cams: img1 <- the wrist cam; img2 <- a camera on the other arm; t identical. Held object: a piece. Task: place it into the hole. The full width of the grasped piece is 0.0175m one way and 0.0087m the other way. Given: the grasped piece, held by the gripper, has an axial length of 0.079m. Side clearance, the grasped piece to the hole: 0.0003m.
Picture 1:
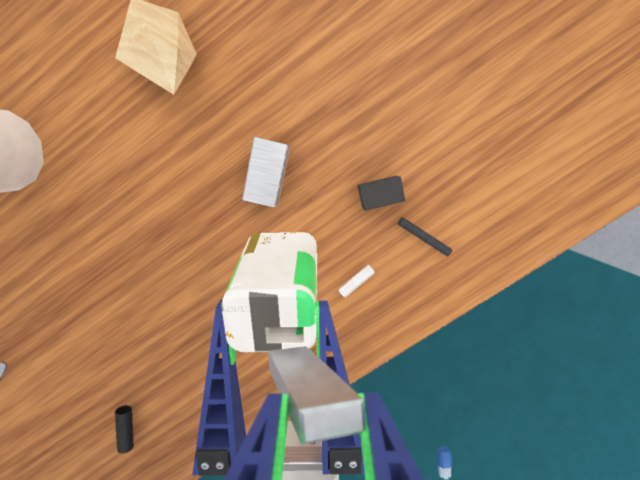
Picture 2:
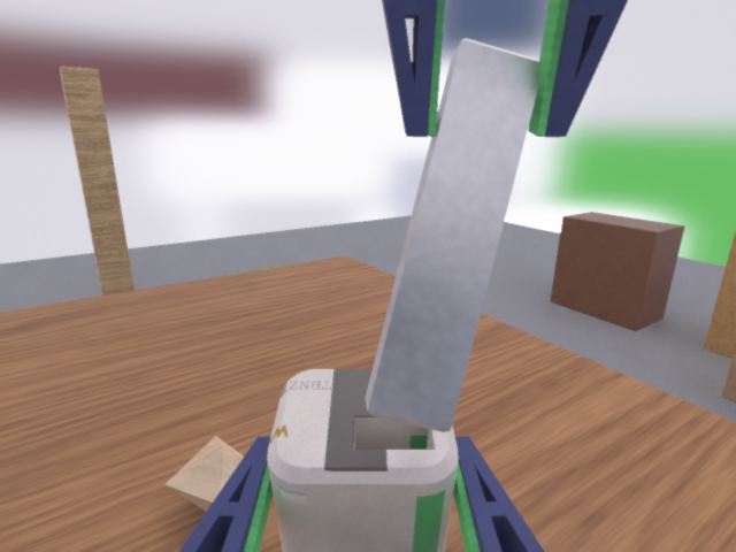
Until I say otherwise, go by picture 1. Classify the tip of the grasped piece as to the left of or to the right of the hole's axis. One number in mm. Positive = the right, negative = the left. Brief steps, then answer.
Leading end at [287, 357], hole at [284, 335]
Gap along the axis ≈ 9.7 mm
Pushed straight in, it lands at [289, 343]
Its miss has a component of 5.7 px to the right
Scale that way ≈ 2.1 px/mm
Offset = 5.7 / 2.1 = 2.7 mm
Answer: 2.7
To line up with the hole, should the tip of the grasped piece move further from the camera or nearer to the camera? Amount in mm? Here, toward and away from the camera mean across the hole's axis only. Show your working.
Picture 1: leading end at [287, 357], hole at [284, 335]
Picture 2: leading end at [404, 418], hole at [393, 432]
Let g be the gap along the axis, d the offset away from picture 1's camera, and s the offset to the right in picture 1
s ≈ 2.7 mm
In picture 1 it looks 9.5 mm out along the axis: 0.62 g + 0.78 d - 0.01 s = 9.5
In picture 2 it looks 2.9 mm out along the axis: 0.66 g - 0.75 d - 0.06 s = 2.9
Solving: g = 9.7 mm, d = 4.5 mm
Answer: 4.5 mm nearer
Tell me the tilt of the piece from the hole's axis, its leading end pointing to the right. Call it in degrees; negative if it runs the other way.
-10
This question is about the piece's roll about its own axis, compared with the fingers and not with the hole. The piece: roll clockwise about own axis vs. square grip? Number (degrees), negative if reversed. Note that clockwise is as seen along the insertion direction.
-4
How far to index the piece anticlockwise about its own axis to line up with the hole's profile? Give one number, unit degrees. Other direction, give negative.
0
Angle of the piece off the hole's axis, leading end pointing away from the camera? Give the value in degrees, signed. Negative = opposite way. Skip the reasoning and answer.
31
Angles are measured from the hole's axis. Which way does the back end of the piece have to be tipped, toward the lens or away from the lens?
Away from the lens
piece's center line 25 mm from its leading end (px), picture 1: [297, 371]
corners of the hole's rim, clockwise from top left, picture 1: [264, 327], [303, 327], [304, 343], [266, 343]
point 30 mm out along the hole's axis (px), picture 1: [278, 382]
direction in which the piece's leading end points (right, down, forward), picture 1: [-0.23, 0.08, 0.97]
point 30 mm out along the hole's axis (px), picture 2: [397, 326]
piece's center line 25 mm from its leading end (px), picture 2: [434, 303]
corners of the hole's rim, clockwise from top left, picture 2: [354, 416], [429, 416], [434, 448], [353, 448]
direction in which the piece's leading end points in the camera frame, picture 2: [-0.25, 0.97, 0.01]
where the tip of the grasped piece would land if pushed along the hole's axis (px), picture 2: [403, 449]
